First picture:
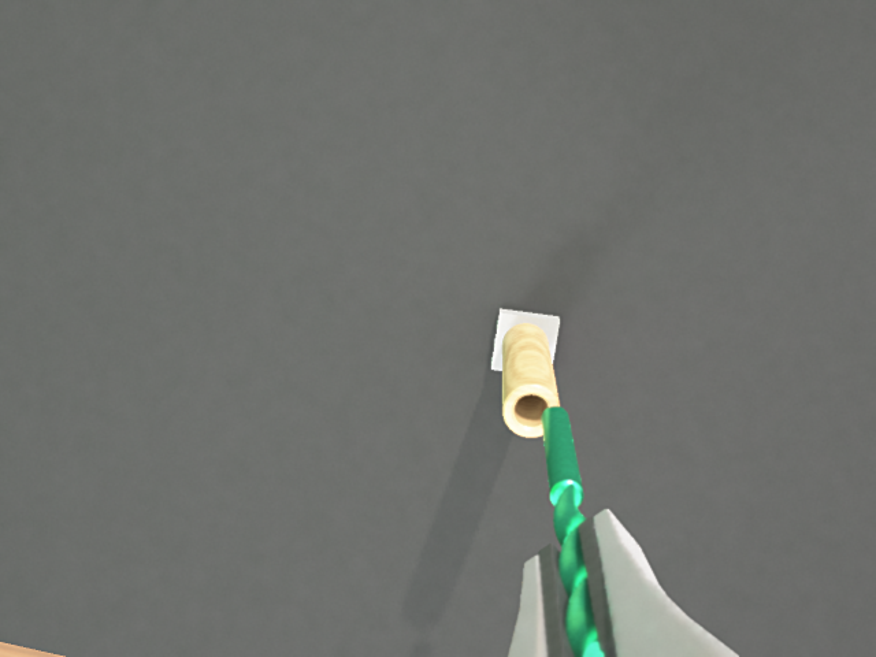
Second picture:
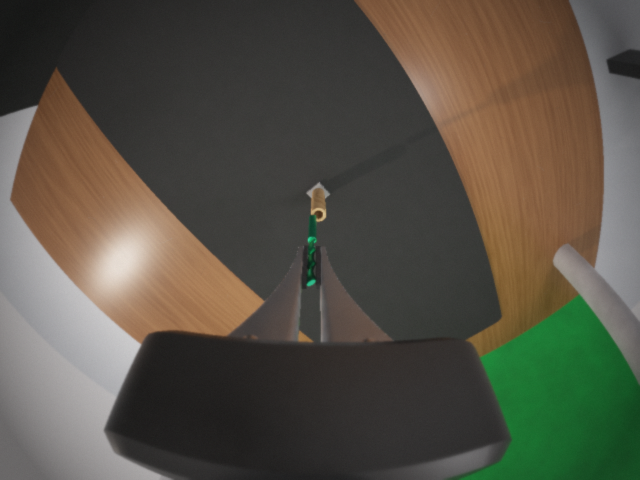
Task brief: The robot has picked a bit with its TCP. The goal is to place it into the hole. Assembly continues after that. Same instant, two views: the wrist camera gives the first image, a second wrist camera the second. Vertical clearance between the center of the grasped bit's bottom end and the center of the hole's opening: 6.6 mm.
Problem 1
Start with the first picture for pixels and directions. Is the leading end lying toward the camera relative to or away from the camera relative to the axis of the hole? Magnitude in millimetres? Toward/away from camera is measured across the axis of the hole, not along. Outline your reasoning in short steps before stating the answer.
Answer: The first picture: leading end at (554, 417), hole at (531, 412)
The second picture: leading end at (312, 217), hole at (318, 214)
Let g be the gap along the axis, d the offset away from the first picture's camera, and s the offset to the right in the first picture
s ≈ 4.3 mm
In the first picture it looks 1.4 mm out along the axis: 0.38 g + 0.92 d - 0.03 s = 1.4
In the second picture it looks 1.5 mm out along the axis: 0.44 g - 0.75 d - 0.5 s = 1.5
Solving: g = 6.5 mm, d = -1.0 mm
=> toward, 1.0 mm
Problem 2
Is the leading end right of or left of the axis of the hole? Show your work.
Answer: Leading end at (554, 417), hole at (531, 412)
Gap along the axis ≈ 6.6 mm
Pushed straight in, it lands at (552, 404)
Its miss has a component of 22.1 px right
Scale that way ≈ 5.14 px/mm
Offset = 22.1 / 5.14 = 4.3 mm
=> right
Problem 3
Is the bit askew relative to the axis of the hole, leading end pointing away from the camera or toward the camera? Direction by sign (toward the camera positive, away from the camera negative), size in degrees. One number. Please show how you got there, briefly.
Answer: If it were straight, the bit would be seen about 23° from end-on
It's seen about 23° from end-on
Its tail end leans 23 - 23 = 0°
=> 0
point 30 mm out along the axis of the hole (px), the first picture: (538, 481)
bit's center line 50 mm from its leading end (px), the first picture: (576, 560)
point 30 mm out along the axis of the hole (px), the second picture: (318, 235)
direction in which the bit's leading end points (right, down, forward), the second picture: [-0.01, -0.53, 0.85]
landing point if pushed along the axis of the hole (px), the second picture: (312, 213)
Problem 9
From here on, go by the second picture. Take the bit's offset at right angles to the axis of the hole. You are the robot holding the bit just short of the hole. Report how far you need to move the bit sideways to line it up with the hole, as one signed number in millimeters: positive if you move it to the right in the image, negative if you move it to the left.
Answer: +4.2 mm
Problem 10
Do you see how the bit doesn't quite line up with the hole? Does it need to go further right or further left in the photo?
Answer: It needs to go further right.
